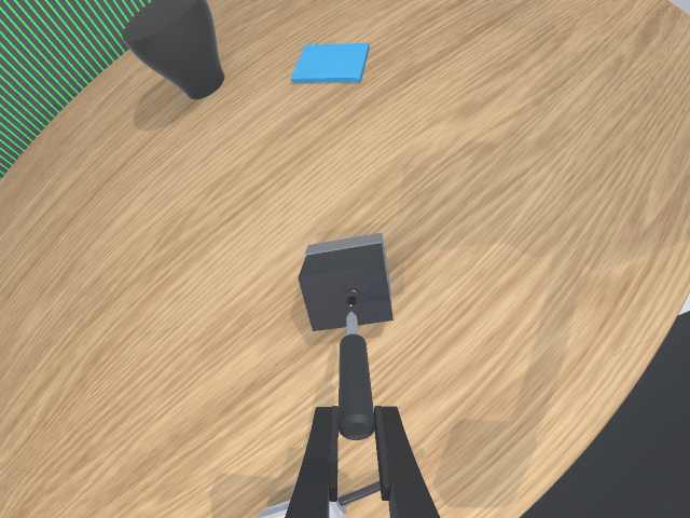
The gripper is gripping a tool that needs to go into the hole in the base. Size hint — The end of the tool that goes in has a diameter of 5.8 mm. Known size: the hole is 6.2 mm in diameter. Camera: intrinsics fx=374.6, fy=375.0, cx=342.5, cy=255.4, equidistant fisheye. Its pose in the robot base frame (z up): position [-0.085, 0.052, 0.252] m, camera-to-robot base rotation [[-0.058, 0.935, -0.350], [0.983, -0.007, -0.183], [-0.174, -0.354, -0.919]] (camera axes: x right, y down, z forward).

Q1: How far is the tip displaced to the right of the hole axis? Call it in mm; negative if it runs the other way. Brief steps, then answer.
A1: Tip at x=351, y=311, hole at x=351, y=301
Gap along the axis ≈ 12.4 mm
Pushed straight in, it lands at x=352, y=301
Its miss has a component of 0.2 px right
Scale that way ≈ 1.69 px/mm
Offset = 0.2 / 1.69 = 0.1 mm
So: 0.1
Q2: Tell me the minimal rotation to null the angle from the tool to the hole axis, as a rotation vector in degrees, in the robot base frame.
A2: [2, 6, -3]
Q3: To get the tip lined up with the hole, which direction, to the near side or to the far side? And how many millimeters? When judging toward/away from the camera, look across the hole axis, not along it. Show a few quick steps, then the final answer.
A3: Tip at x=351, y=311, hole at x=351, y=301
Gap along the axis ≈ 12.4 mm
Pushed straight in, it lands at x=352, y=301
Its miss has a component of 0.0 px to the far side
Scale that way ≈ 1.47 px/mm
Offset = 0.0 / 1.47 = 0.0 mm
So: 0.0 mm
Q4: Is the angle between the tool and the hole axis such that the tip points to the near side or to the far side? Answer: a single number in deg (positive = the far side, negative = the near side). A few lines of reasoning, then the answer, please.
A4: If it were straight, the tool would be seen about 31° from end-on
It's seen about 25° from end-on
Its tail end leans 31 - 25 = 6° to the near side, so its tip points to the far side
So: 6
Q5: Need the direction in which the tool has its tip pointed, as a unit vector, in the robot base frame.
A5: [-0.60, -0.17, -0.78]
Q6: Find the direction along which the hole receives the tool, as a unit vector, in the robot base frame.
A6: [-0.68, -0.11, -0.72]
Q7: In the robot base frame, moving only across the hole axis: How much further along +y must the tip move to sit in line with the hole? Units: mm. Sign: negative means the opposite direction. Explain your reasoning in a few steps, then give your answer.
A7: Move right ≈ -0.1 mm, along [0.01, 0.99, -0.17]
Move to the far side ≈ 0.0 mm, along [0.73, -0.12, -0.67]
y: -0.1 × 0.99 + 0.0 × -0.12 = -0.1 mm
So: -0.1
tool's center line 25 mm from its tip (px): x=352, y=333
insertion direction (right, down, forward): [0.05, -0.38, 0.92]
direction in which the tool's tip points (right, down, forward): [0.00, -0.28, 0.96]
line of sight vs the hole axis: 30 degrees
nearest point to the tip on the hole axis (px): x=351, y=311
